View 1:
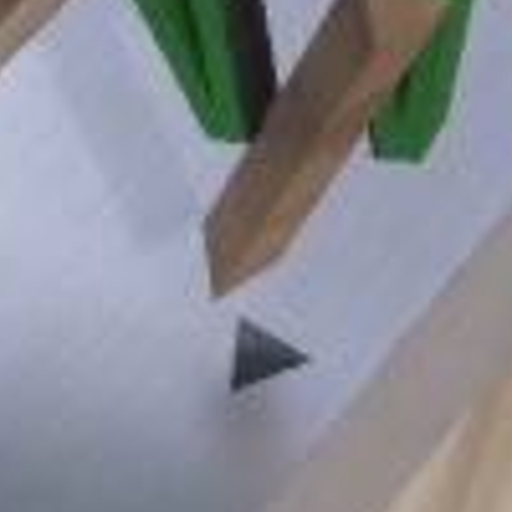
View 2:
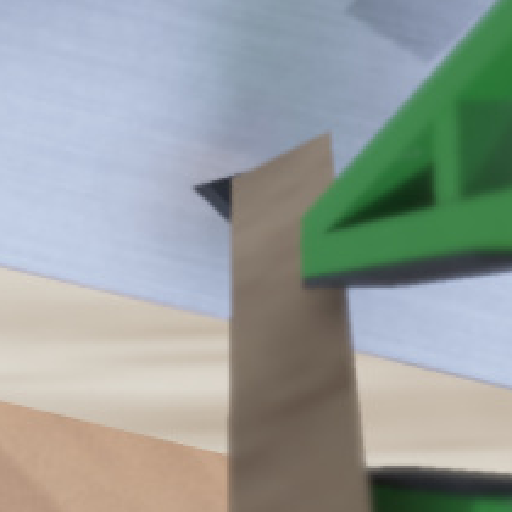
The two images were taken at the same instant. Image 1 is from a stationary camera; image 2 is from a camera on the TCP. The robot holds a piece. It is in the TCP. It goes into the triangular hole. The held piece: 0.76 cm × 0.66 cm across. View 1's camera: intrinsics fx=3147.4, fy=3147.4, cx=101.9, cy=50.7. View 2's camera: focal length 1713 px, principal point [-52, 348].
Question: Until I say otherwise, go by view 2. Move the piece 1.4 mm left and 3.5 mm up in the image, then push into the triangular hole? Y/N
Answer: No. That move goes the wrong way. Tilt the piece's tail end 6 deg right and 16 deg up in the image, pivoting on its tip. Roll it 15 deg clockwise, as seen from its tail end. Move the piece 1.4 mm left and 3.5 mm down in the image. Then push it straight in.
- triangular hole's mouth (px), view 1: [260, 355]
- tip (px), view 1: [231, 262]
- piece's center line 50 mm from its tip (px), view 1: [389, 12]
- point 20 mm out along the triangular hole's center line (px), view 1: [264, 228]
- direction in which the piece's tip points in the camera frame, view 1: [-0.20, 0.43, 0.88]
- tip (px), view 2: [294, 179]
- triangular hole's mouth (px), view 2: [252, 201]
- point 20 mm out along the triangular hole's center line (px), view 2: [291, 254]
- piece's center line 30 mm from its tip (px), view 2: [308, 414]
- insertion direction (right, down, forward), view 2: [0.04, -0.26, 0.97]
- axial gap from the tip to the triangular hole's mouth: 11.1 mm
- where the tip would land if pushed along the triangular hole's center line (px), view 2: [272, 156]
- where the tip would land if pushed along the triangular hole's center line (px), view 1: [229, 331]
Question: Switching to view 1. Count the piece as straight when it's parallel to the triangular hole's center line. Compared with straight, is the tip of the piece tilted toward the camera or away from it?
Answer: The tip is tilted 12° away from the camera.
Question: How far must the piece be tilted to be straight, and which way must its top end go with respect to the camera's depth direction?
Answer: 12 degrees, top end away from the camera
